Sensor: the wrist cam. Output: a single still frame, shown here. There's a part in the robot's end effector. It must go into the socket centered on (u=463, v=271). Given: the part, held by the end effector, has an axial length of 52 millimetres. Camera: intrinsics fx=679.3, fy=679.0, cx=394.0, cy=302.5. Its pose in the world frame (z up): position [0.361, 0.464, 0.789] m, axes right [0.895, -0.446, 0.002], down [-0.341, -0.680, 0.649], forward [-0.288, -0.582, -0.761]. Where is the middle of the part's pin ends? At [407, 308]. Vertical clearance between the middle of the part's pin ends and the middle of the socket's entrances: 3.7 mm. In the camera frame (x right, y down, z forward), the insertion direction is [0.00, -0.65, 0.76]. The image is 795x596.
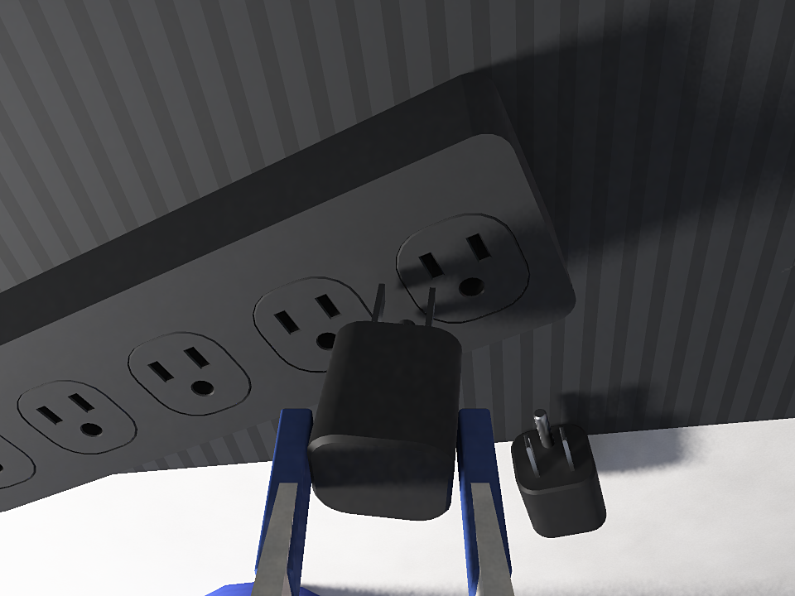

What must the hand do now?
Swing the part's rear end 7 degrees to the right and 3 degrees toward the viewer, pivoting on its tip. Roll it 26 degrees anticlockwise, as seen from its rear end. Move the part 15 mm to the right and 8 mm toward the viewer. Then push it straight in.
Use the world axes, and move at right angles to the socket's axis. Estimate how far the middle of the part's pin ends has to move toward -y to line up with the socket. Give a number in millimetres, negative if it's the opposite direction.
-2
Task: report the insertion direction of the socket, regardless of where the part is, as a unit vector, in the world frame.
[0.00, 0.00, -1.00]
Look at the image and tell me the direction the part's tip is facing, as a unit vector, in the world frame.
[0.14, 0.00, -0.99]
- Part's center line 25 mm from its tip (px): [395, 383]
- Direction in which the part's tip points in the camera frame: [0.12, -0.69, 0.72]
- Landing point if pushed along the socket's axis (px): [406, 299]
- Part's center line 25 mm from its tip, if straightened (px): [408, 379]
